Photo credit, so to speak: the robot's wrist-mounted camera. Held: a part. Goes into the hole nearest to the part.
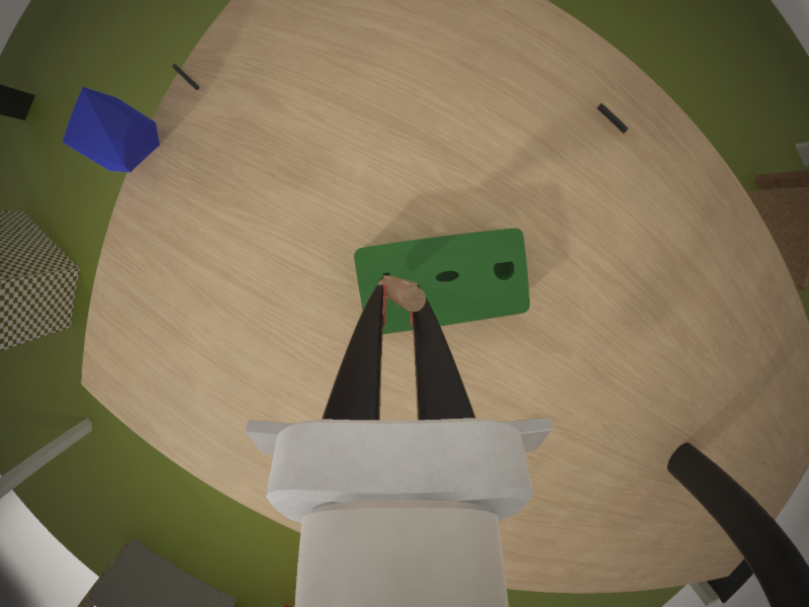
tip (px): (386, 287)
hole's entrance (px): (388, 285)
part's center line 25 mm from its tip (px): (394, 290)
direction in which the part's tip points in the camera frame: [-0.25, -0.13, 0.96]
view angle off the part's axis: 12°
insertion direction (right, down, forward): [-0.02, -0.17, 0.99]

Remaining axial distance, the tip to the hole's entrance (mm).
Unclear when looking along the axis: about 4 to 28 mm. A look from the side would settle it.
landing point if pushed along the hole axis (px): (386, 285)
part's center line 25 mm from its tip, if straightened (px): (384, 292)

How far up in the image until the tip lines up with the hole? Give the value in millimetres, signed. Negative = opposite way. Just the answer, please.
0

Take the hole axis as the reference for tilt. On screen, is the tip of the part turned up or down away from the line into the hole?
down

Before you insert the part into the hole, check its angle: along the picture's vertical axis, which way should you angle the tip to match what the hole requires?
Up

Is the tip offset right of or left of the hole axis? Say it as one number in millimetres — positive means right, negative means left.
-1

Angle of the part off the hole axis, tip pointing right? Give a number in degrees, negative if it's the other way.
-13
